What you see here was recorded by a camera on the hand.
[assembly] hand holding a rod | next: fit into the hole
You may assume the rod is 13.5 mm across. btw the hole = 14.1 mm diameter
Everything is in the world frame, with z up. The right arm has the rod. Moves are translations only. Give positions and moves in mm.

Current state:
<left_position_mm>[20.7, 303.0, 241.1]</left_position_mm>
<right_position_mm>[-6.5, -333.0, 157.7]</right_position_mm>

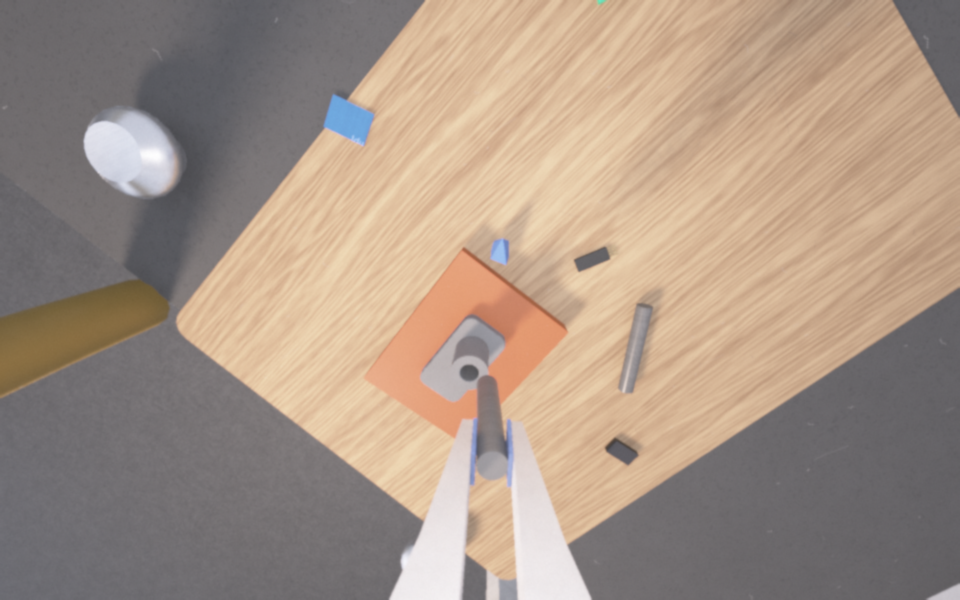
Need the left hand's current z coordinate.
241.1
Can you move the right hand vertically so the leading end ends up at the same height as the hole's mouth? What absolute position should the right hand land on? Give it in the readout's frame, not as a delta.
[-6.5, -333.0, 122.6]
